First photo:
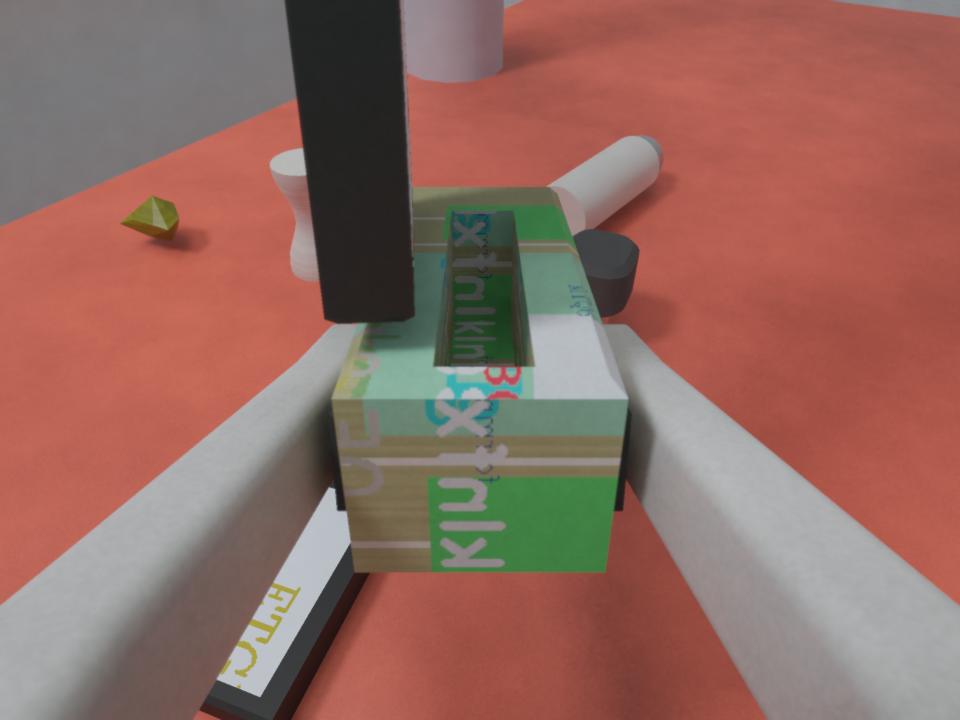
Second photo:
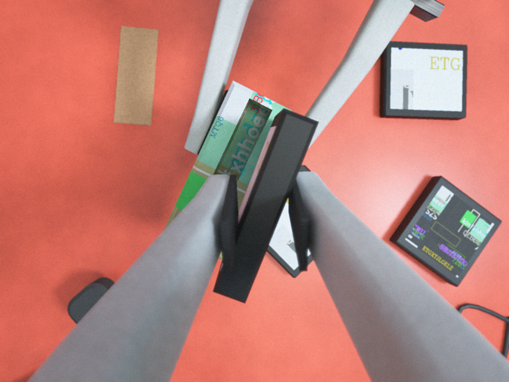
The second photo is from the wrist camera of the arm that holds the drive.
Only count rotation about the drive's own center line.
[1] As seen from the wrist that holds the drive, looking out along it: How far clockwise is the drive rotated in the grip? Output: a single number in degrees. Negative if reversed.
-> 23

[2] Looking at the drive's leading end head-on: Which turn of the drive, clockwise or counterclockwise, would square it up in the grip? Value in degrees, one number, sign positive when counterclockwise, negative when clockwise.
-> -23
